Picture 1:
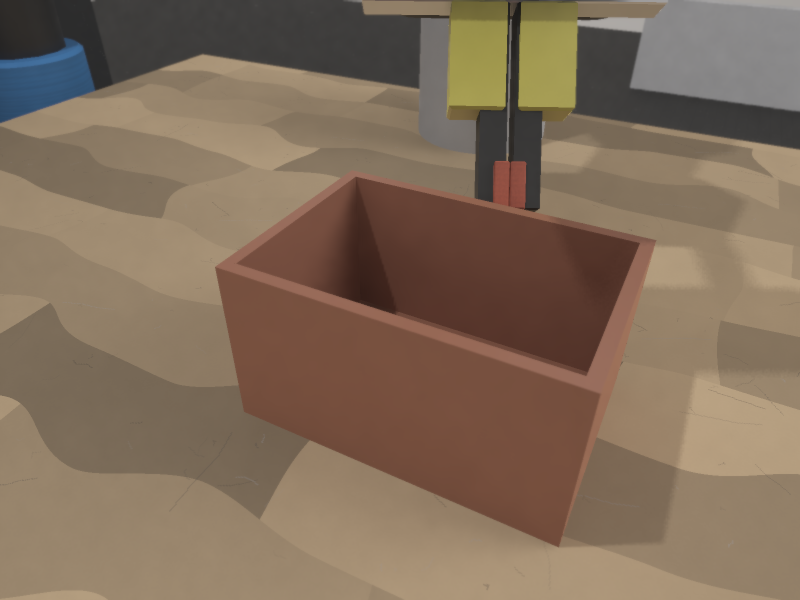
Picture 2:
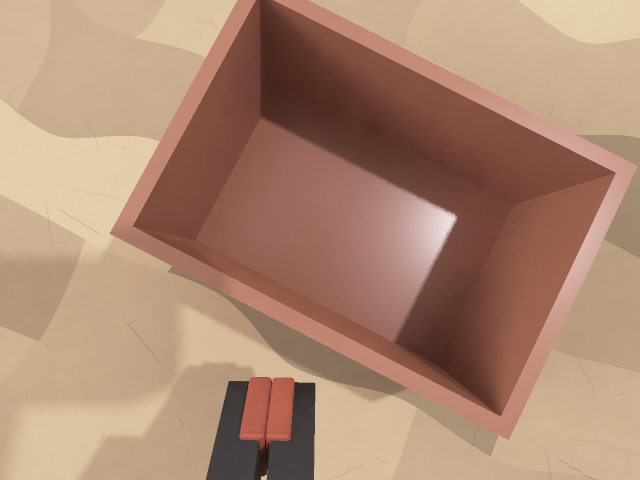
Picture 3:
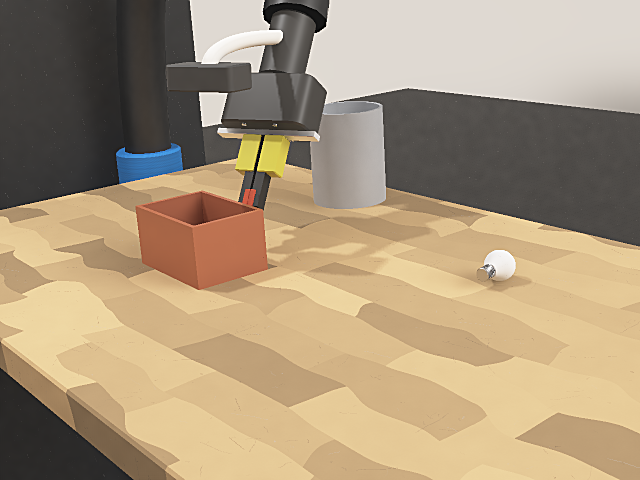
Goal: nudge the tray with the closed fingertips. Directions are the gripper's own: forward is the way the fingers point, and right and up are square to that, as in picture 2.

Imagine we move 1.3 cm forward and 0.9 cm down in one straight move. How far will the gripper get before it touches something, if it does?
All the way

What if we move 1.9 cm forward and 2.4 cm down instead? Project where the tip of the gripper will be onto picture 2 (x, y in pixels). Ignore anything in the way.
(281, 397)

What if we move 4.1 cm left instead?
(114, 393)
